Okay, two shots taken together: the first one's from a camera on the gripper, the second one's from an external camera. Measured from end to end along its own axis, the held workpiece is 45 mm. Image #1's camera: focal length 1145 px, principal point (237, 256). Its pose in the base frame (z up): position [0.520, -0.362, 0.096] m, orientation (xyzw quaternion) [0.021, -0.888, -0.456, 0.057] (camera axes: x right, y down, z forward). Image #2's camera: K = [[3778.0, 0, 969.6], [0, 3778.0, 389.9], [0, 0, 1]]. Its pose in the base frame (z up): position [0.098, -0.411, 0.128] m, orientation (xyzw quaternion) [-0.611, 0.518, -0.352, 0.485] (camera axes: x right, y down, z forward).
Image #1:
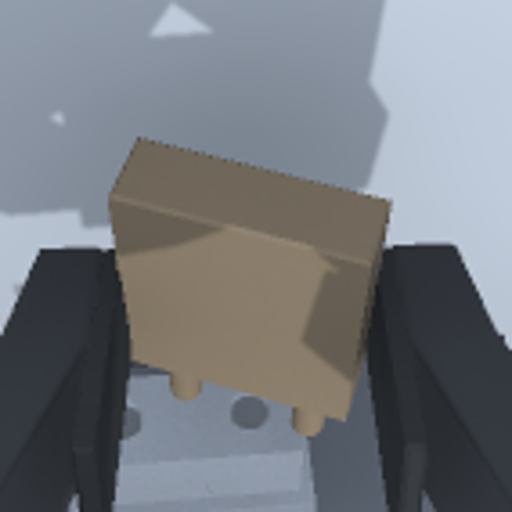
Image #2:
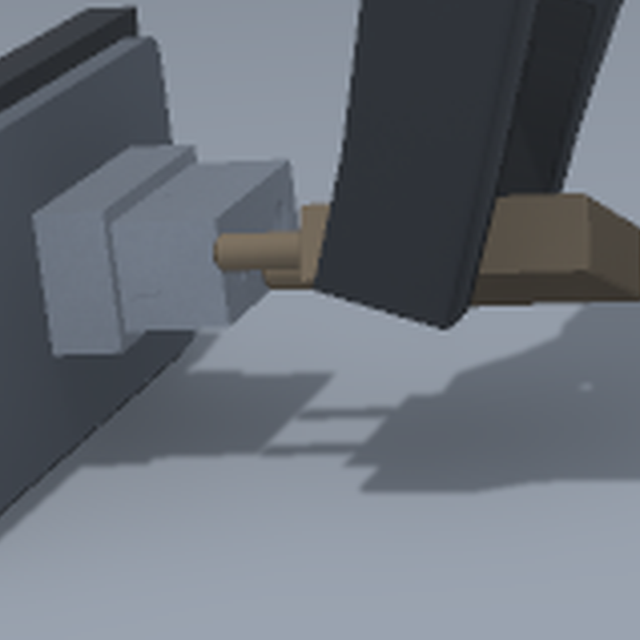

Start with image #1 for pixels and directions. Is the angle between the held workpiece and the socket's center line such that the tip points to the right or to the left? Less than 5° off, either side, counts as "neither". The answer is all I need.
neither

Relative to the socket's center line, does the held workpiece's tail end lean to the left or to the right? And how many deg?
1° right

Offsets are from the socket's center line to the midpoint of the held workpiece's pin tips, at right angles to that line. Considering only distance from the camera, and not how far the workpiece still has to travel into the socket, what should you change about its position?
Move it closer to the camera

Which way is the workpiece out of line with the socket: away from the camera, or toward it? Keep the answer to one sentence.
It is out of line away from the camera.

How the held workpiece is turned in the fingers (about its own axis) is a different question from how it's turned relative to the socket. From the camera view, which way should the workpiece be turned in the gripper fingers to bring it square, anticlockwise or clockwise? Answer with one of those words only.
anticlockwise

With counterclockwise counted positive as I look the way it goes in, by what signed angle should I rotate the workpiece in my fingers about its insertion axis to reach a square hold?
18°

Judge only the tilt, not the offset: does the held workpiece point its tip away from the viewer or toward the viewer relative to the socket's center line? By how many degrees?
0°

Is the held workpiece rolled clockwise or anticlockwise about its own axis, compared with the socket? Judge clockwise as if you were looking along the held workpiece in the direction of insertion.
clockwise
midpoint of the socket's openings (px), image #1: (186, 415)
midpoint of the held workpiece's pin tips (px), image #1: (246, 406)
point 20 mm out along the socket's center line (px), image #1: (178, 338)
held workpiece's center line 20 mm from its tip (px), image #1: (247, 328)
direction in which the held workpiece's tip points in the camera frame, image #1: [0.00, 0.58, 0.81]
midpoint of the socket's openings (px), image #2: (260, 241)
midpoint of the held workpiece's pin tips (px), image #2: (242, 262)
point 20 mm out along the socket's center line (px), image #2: (421, 234)
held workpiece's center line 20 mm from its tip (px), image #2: (406, 256)
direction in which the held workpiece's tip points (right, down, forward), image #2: [-0.99, 0.03, 0.14]
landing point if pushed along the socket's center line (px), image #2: (240, 263)
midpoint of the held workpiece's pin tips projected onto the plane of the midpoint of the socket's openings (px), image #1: (246, 407)
